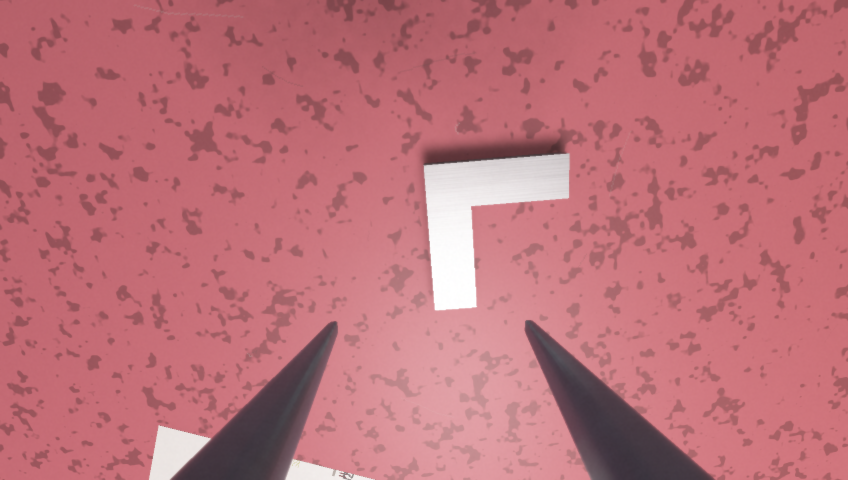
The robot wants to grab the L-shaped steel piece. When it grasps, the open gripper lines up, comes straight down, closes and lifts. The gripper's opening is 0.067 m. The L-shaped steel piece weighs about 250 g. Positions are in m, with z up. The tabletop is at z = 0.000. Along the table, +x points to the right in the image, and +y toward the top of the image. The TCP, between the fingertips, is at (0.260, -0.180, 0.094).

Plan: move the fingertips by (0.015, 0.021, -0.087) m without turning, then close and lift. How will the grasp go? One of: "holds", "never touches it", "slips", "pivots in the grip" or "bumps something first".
holds
